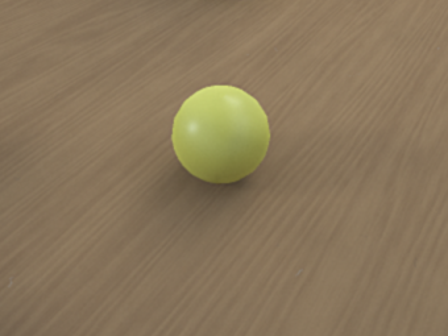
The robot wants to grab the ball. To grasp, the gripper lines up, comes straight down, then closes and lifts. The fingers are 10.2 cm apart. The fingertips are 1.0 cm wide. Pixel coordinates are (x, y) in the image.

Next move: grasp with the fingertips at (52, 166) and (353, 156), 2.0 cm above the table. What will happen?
A finger catches its edge, and pushes it aside.
